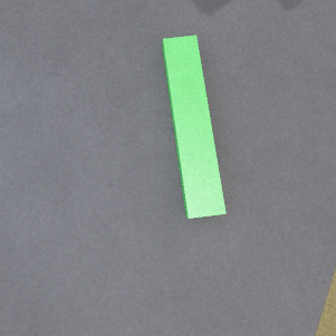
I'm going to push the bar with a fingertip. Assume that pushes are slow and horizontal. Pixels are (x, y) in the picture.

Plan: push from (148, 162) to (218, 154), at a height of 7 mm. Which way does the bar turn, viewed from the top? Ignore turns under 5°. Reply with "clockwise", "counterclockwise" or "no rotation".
counterclockwise
